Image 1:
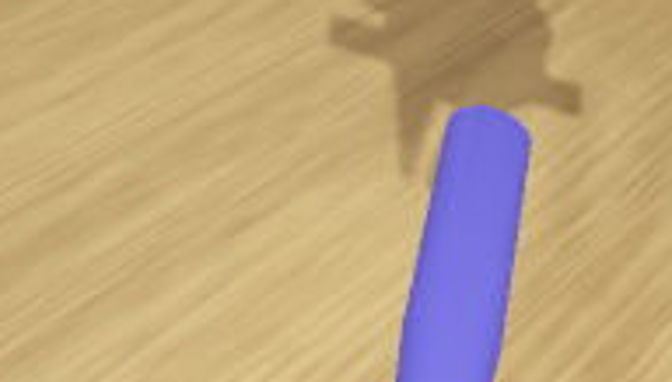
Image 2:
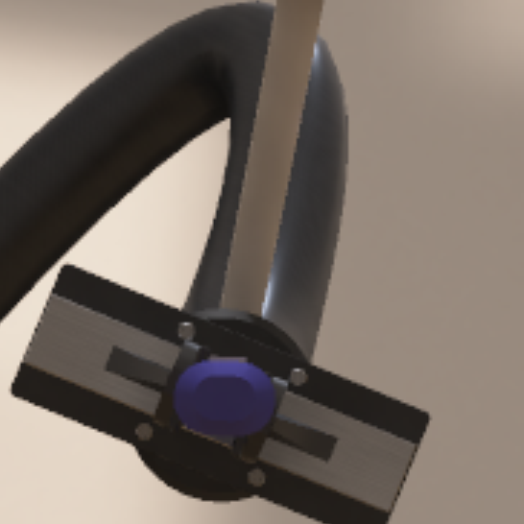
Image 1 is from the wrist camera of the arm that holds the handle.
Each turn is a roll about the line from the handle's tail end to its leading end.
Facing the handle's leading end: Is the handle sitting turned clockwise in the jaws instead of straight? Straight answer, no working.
no

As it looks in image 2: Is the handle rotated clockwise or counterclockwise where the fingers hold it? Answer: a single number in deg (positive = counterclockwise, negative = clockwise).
20

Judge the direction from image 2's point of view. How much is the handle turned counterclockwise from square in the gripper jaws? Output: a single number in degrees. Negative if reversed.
20

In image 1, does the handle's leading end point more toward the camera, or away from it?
away
